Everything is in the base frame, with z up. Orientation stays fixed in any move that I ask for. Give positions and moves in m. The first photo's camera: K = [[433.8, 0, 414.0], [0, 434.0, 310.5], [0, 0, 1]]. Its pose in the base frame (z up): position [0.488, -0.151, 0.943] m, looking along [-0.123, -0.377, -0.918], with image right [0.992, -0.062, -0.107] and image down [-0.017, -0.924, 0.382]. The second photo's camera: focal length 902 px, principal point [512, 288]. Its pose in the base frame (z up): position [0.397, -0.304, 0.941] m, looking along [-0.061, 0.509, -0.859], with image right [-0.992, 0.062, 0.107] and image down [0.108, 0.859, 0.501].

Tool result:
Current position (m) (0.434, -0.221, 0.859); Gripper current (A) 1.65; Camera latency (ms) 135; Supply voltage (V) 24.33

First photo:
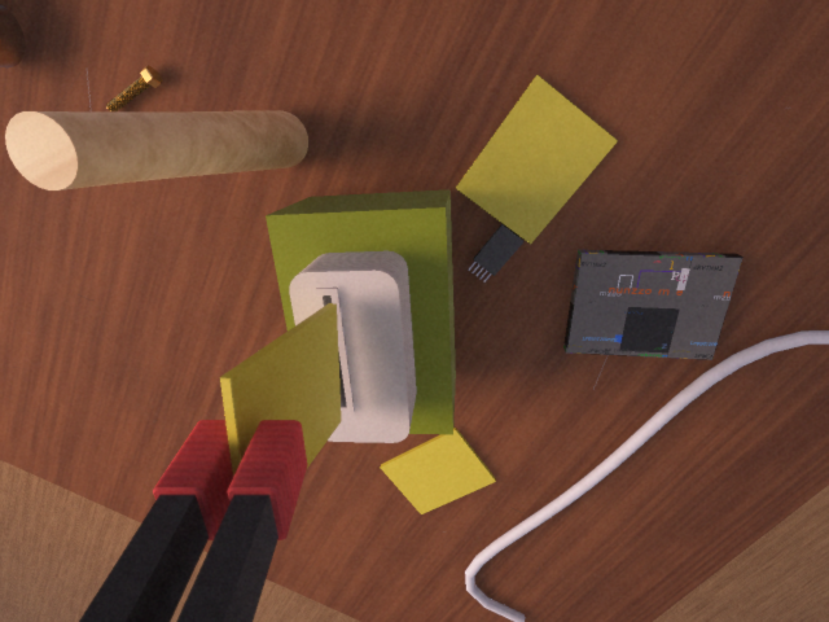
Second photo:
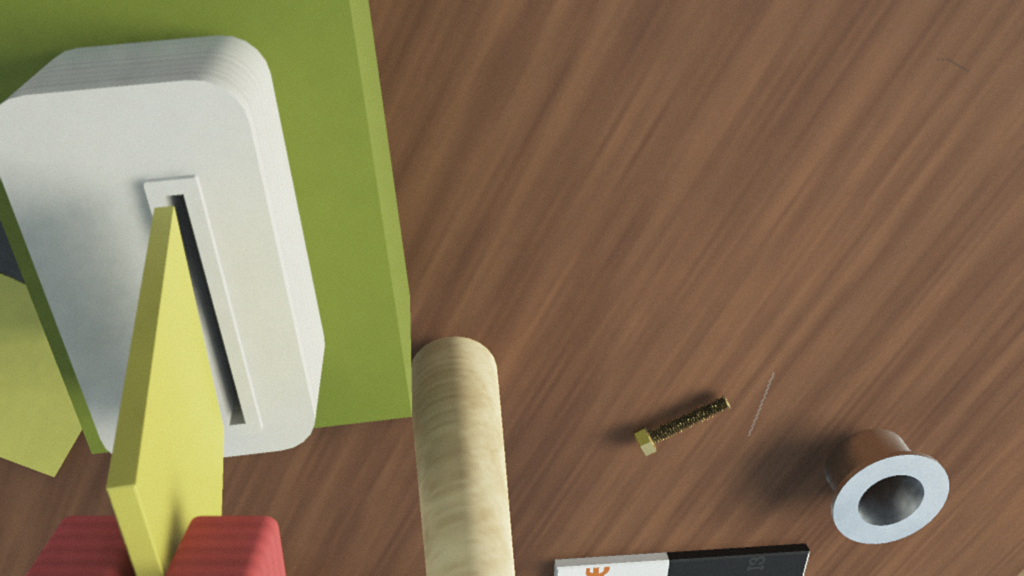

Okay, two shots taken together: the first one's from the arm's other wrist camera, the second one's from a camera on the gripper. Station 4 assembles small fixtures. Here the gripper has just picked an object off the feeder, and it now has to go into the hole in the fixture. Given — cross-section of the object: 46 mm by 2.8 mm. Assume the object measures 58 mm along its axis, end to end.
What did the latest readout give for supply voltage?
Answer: 24.33 V
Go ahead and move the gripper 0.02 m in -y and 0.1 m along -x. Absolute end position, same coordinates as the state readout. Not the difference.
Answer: (0.334, -0.241, 0.859)
